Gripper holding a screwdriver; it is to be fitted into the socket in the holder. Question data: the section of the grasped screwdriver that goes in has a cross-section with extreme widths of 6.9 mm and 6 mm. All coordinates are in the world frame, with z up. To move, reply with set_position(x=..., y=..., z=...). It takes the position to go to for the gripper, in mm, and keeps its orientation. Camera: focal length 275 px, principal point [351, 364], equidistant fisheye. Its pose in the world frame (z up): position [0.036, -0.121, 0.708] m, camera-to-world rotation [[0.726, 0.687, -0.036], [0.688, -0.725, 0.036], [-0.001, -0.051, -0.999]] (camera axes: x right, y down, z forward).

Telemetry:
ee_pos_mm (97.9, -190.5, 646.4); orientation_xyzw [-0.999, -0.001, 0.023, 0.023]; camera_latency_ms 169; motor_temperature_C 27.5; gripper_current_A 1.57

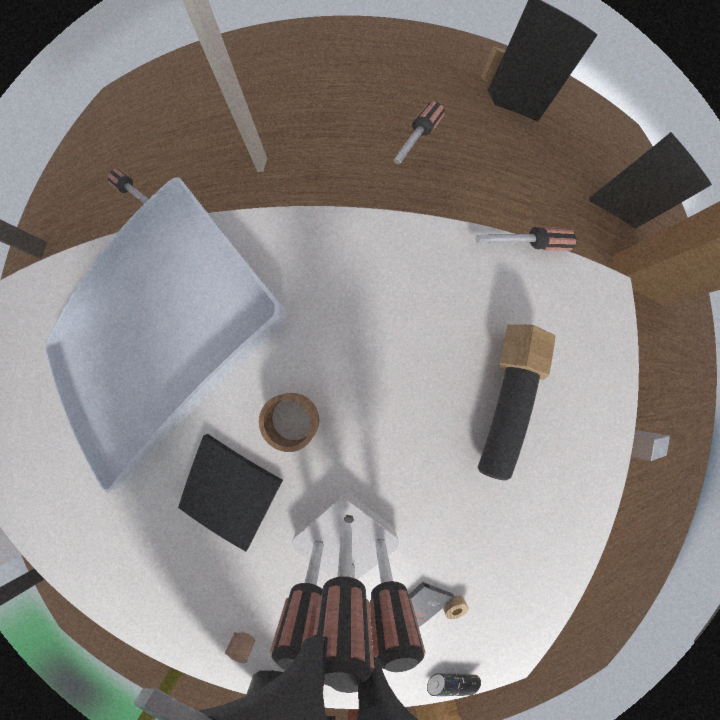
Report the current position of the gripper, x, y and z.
(97.9, -190.5, 646.4)
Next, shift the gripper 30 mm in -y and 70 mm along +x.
set_position(x=167.9, y=-220.5, z=646.4)
